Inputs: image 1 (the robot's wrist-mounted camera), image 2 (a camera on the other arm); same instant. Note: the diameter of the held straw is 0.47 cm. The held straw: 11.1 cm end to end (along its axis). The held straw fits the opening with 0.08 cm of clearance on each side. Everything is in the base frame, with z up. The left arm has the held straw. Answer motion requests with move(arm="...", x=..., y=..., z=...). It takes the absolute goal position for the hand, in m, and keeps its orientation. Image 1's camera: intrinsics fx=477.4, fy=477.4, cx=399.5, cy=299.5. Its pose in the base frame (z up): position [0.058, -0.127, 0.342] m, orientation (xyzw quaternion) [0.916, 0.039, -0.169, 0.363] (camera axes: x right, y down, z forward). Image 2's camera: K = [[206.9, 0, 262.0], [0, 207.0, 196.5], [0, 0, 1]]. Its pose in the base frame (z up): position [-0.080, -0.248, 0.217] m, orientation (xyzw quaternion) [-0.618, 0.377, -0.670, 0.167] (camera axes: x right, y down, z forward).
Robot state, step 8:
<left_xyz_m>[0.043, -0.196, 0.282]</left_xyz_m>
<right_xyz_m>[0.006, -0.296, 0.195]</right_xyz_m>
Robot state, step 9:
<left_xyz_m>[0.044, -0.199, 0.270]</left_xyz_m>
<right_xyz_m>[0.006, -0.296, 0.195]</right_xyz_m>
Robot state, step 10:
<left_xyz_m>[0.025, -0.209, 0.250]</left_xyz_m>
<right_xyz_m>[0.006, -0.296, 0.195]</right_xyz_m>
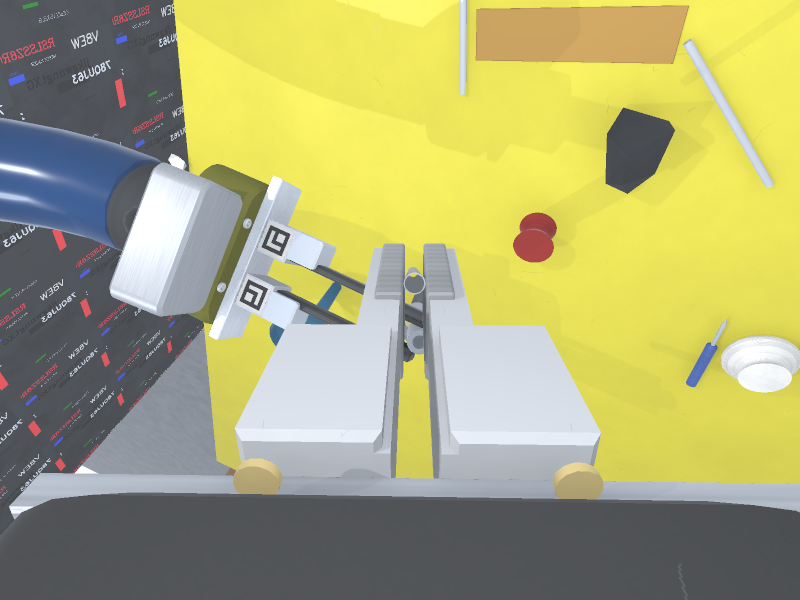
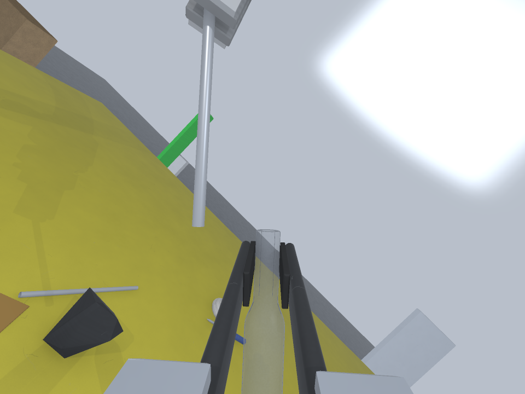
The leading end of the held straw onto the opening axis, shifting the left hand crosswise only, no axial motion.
move(arm="left", x=0.033, y=-0.234, z=0.268)
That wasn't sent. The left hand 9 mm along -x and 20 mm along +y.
move(arm="left", x=0.016, y=-0.189, z=0.250)
